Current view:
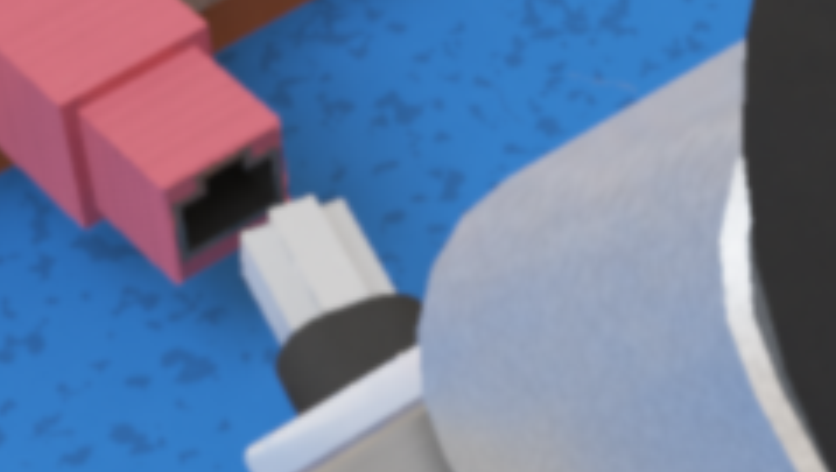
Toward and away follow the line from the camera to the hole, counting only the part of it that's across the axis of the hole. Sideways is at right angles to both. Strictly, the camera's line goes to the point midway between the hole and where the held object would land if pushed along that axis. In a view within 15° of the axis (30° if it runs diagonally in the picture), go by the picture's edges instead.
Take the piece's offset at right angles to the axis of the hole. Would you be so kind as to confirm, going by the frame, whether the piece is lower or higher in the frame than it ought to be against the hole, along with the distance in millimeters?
Higher, 2.0 mm
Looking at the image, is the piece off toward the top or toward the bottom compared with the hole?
It's off toward the top of the image.
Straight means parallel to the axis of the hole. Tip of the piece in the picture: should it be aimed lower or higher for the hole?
lower
